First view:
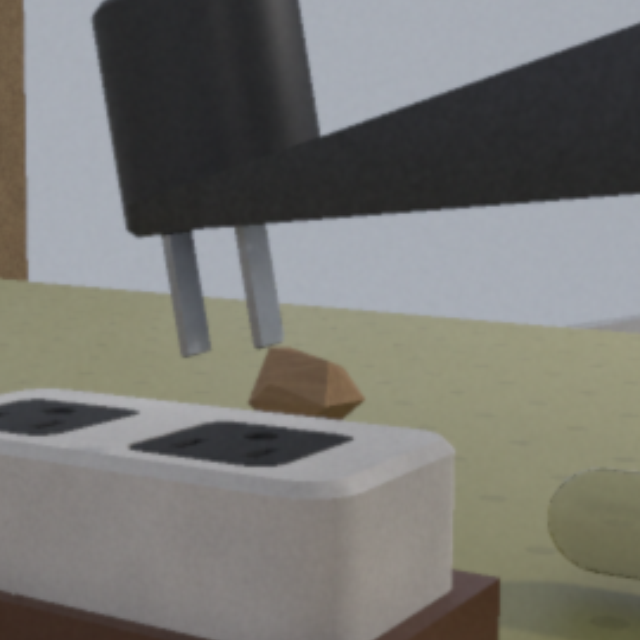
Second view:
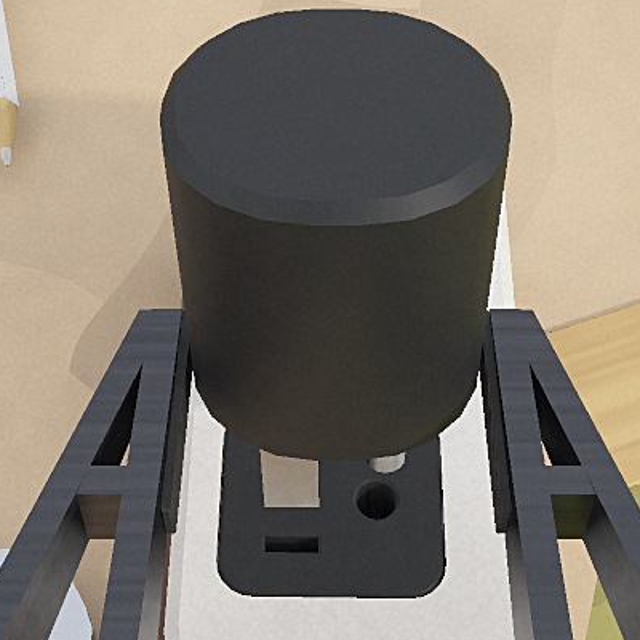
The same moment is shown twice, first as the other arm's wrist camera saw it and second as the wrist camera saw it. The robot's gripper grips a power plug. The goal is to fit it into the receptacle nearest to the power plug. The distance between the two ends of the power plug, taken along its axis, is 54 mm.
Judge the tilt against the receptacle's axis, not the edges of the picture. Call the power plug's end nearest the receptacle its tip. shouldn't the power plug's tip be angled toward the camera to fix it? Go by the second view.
no
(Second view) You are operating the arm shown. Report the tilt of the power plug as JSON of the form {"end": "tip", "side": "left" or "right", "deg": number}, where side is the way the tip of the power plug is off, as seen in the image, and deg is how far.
{"end": "tip", "side": "right", "deg": 2.6}
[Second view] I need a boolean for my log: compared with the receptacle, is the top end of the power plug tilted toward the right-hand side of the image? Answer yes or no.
no
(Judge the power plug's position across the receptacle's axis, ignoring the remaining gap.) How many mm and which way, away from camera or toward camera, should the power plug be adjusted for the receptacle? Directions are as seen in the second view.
1.5 mm away from the camera.
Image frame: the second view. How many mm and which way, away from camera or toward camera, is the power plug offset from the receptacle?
1.5 mm toward the camera.
